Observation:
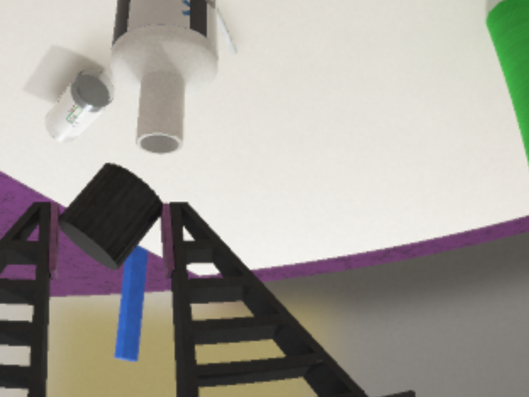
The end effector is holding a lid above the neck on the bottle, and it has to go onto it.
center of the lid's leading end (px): (133, 188)
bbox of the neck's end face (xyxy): [135, 132, 183, 155]
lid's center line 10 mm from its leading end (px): (106, 221)
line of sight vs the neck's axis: 62 degrees
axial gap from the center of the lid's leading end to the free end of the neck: 12 mm
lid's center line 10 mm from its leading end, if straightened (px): (129, 229)
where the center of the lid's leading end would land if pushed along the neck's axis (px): (137, 142)

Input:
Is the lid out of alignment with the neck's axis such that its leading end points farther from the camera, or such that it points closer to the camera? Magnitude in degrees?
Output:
1 degree closer

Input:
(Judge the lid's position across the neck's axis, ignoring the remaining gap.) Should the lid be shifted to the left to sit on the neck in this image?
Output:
No

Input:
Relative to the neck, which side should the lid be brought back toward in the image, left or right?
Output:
Right

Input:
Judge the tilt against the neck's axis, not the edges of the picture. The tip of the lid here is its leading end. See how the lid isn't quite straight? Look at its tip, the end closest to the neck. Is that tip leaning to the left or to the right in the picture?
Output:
Right

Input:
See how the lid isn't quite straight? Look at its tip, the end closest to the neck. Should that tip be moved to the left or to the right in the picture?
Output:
Left

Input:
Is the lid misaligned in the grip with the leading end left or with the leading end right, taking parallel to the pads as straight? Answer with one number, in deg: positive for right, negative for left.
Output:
+38
